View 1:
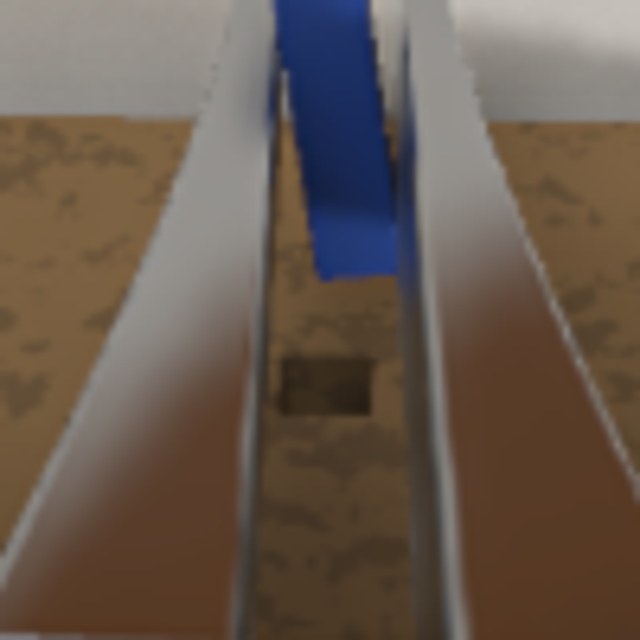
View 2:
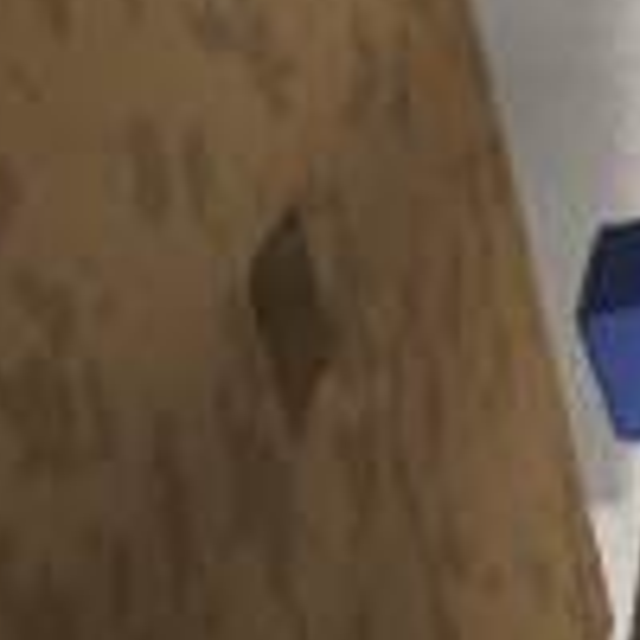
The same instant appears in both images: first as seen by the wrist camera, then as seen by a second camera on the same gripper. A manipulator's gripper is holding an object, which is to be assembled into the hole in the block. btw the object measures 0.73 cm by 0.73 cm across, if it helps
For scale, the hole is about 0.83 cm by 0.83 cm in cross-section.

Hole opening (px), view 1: (324, 381)
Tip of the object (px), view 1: (360, 253)
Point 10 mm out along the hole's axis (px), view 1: (320, 288)
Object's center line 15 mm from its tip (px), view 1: (338, 106)
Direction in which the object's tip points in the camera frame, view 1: [0.14, 0.89, 0.43]
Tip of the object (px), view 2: (604, 335)
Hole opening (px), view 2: (299, 315)
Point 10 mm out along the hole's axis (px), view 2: (520, 287)
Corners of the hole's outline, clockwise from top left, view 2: (300, 189), (343, 345), (298, 449), (249, 281)
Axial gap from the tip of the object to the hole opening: 13.0 mm
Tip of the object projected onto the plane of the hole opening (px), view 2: (322, 371)
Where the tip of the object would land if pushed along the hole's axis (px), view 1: (363, 376)
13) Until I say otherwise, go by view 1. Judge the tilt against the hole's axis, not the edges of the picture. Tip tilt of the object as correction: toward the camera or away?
As correction, the tip should be tilted 1.7° toward the camera.
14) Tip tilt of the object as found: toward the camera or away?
As found, the tip is tilted 1.7° away from the camera.
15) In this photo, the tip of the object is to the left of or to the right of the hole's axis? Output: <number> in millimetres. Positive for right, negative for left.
+3.5
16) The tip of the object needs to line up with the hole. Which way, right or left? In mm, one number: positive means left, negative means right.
+3.5
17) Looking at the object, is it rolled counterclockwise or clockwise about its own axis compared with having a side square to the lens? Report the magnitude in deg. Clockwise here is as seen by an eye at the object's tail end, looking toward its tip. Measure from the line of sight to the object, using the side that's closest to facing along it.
Hard to tell from this view: somewhere between 8.0° clockwise and 20.0° counterclockwise. I'd look again from closer, or from another side.
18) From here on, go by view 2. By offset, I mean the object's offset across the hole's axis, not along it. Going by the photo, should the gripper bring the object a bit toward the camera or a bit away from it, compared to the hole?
A bit toward the camera, 2.4 mm.
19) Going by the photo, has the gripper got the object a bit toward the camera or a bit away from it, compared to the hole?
A bit away from the camera, 2.4 mm.
